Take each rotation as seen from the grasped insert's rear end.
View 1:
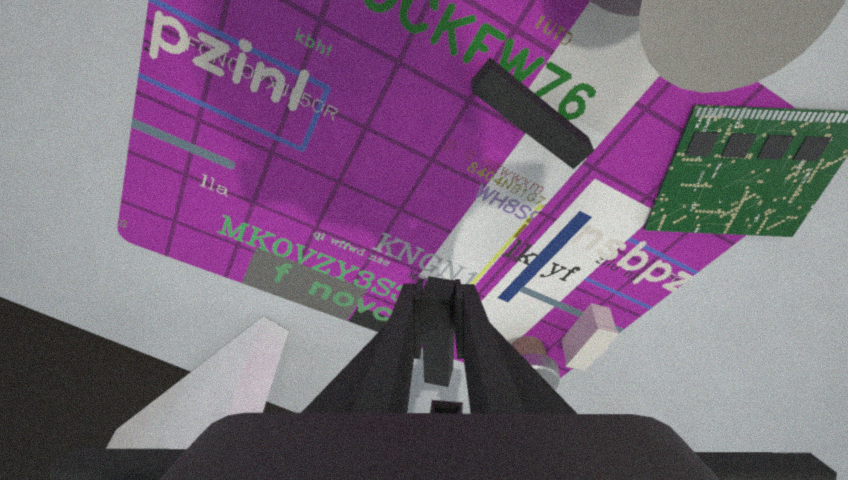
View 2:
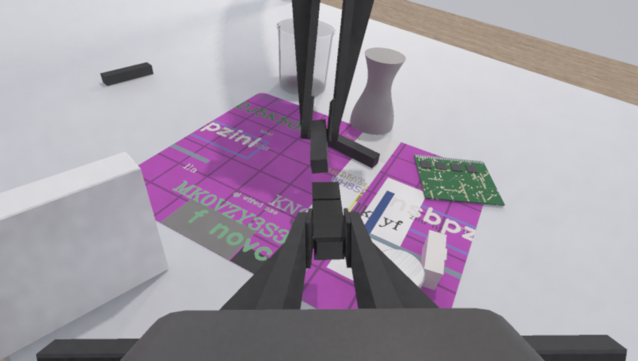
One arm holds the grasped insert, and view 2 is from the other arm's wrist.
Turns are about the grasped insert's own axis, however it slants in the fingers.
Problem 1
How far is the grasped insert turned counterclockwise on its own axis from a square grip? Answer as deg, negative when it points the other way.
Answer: -13
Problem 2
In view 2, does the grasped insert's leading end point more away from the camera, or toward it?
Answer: toward
